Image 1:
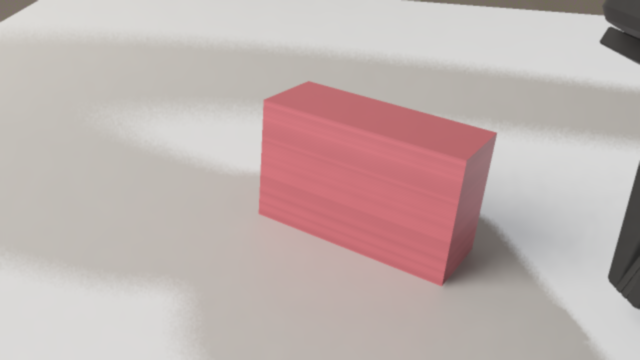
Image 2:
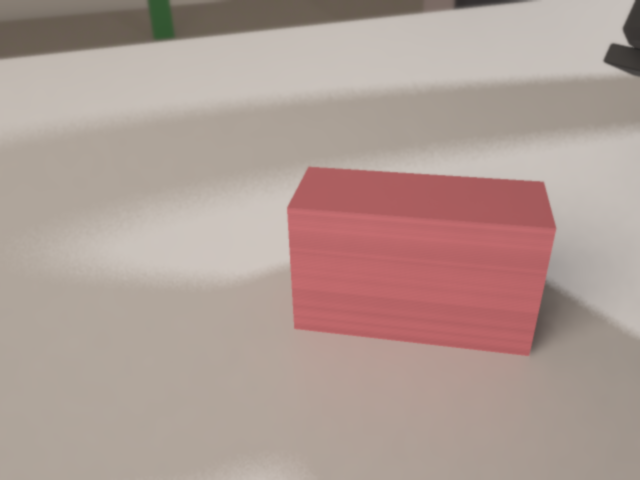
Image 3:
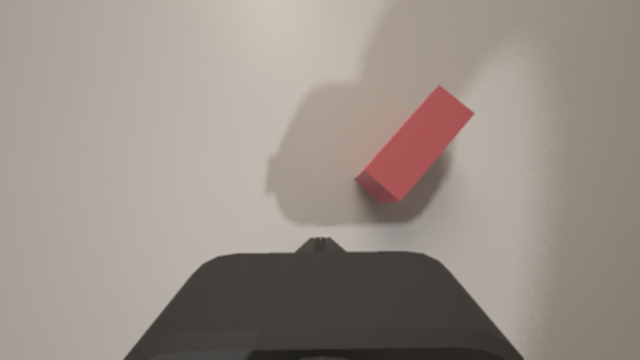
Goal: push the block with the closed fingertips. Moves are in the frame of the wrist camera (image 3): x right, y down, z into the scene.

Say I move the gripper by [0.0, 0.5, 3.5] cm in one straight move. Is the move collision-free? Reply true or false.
false

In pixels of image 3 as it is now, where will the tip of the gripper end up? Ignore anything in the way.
[320, 235]

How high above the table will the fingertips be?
-2.3 cm

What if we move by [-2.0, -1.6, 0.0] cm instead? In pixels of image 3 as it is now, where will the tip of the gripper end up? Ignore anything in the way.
[290, 216]

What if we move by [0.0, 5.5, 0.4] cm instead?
[320, 321]
